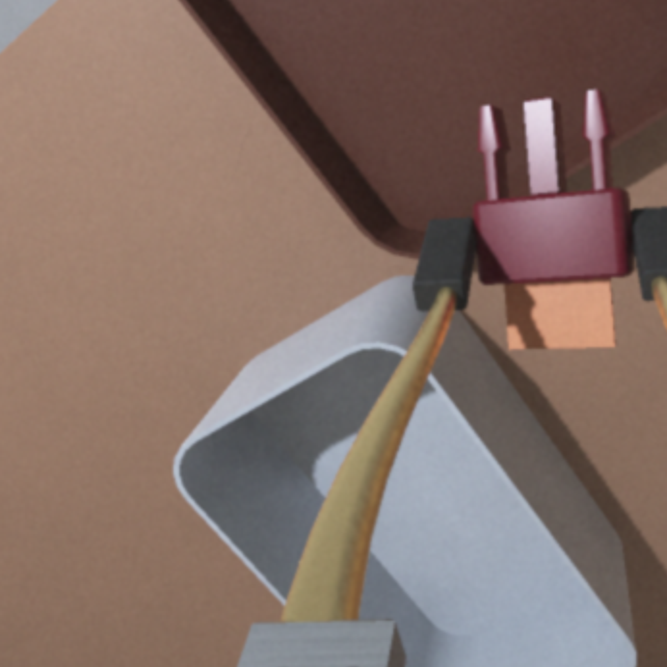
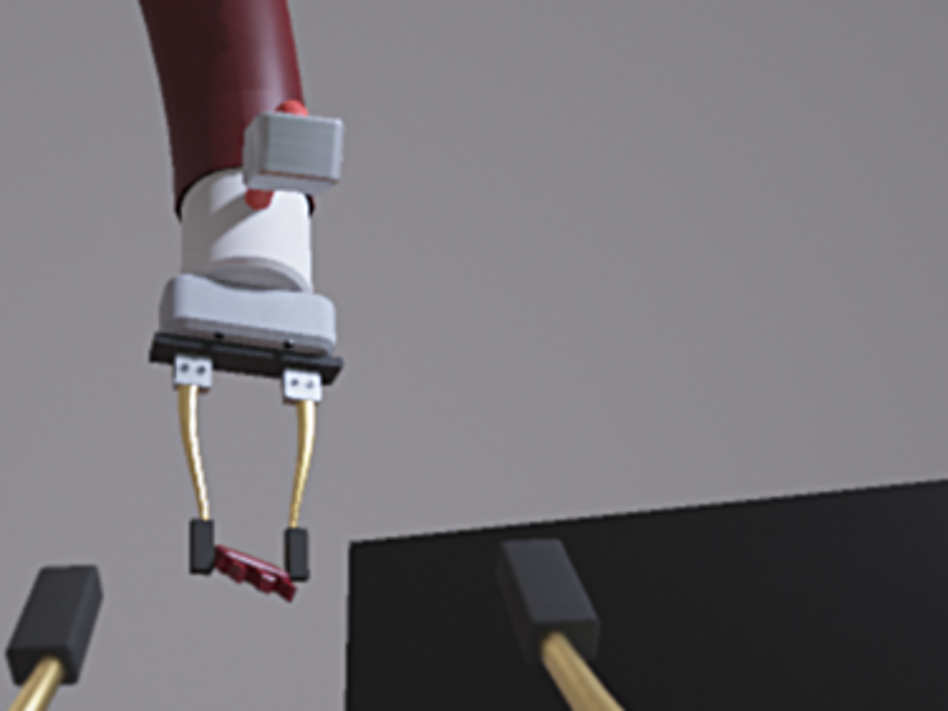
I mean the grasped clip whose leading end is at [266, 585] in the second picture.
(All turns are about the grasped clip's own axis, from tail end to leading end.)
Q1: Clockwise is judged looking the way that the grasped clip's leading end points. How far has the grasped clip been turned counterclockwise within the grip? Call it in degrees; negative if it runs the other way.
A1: 15.9

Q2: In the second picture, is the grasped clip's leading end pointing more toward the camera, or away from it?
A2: Toward

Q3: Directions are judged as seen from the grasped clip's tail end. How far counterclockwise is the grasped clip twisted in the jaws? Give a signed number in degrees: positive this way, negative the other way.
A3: 15.9
